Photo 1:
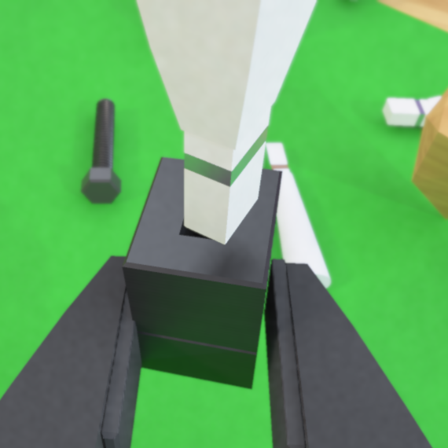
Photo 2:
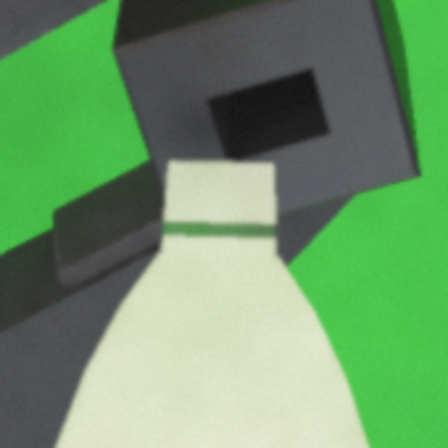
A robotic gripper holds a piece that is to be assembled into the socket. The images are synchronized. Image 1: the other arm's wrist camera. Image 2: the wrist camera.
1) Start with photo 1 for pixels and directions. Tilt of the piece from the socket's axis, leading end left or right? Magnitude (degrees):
Left, 2°

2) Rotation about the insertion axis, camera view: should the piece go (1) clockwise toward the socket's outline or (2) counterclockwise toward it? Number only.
2

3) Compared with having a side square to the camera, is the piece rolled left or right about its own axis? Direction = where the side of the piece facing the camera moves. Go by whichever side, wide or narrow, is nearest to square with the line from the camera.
Left

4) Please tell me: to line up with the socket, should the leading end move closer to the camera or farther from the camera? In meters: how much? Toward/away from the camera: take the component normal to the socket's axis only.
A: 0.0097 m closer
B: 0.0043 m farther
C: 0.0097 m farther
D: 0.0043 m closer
B

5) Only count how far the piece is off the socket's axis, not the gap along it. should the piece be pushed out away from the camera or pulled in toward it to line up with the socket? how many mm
pushed out away from the camera, 4.3 mm
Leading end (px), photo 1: [221, 214]
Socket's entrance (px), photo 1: [207, 213]
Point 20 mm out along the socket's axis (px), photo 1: [207, 56]
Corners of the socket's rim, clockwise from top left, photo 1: [192, 187], [234, 192], [224, 241], [178, 234]
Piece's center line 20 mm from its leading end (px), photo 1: [234, 34]
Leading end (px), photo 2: [220, 191]
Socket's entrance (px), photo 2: [268, 116]
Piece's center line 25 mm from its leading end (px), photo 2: [213, 405]
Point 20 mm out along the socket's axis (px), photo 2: [267, 261]
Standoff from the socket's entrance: 0.0046 m
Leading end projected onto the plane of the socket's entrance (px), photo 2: [221, 161]
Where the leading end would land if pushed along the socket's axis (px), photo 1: [220, 242]

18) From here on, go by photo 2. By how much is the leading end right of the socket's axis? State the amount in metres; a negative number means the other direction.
-0.0031

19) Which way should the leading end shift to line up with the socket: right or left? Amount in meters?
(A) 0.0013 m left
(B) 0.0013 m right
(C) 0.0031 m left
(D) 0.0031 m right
D

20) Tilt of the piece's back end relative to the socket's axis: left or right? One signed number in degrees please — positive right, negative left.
0

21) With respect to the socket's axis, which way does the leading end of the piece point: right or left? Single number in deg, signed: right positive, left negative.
0
